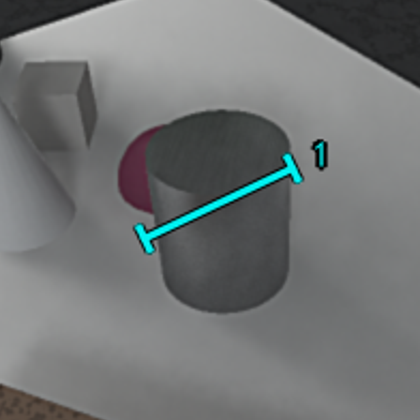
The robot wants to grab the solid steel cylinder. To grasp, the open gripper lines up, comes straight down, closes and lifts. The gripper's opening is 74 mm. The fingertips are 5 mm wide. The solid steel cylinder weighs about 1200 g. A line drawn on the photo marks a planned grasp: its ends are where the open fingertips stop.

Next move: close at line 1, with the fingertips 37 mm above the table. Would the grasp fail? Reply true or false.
false
